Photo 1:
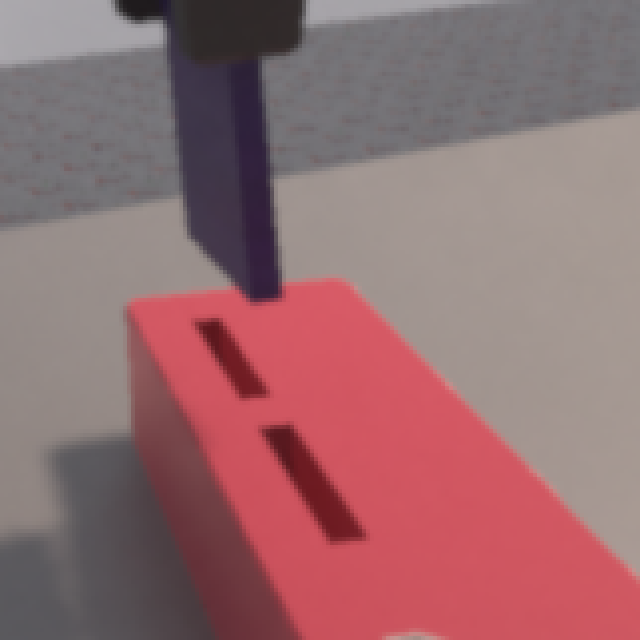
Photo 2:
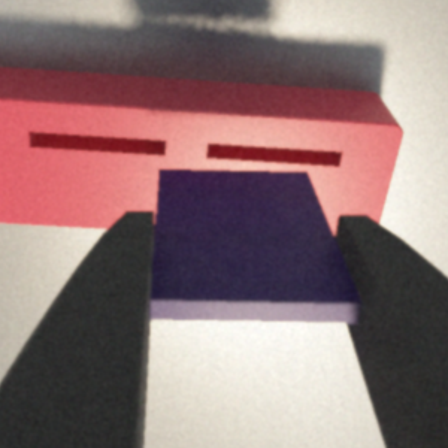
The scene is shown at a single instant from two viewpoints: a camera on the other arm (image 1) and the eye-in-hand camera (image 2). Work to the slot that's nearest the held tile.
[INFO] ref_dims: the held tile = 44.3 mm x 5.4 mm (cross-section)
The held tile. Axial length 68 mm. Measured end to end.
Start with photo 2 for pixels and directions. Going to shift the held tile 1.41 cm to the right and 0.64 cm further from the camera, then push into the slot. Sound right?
Not yet. Tilt the held tile's back end 3° further from the camera, pivoting on its tip. Turn it 3° clockwise, as seen from its back end. Then make that move, and push it straight in.
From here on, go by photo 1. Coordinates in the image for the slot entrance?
[229, 355]
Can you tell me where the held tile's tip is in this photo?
[232, 266]
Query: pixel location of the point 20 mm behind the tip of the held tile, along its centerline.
[220, 152]
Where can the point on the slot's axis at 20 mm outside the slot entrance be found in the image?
[224, 250]
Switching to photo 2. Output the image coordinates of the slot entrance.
[274, 155]
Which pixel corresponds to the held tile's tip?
[232, 177]
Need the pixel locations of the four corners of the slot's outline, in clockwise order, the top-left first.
[207, 142], [343, 151], [339, 167], [205, 158]
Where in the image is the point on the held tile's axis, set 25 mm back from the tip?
[239, 216]
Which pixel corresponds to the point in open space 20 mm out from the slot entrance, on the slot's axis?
[282, 184]
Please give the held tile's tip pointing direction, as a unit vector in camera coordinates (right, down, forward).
[0.00, -0.47, 0.88]
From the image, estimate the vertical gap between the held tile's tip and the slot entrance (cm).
2.15
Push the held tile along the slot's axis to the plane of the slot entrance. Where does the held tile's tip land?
[228, 147]
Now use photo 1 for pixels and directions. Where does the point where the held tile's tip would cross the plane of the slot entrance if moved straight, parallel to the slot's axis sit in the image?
[237, 385]
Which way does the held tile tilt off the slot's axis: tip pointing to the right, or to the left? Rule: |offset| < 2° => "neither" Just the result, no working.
Right
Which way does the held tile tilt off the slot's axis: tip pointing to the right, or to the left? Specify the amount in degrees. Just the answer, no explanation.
3° right
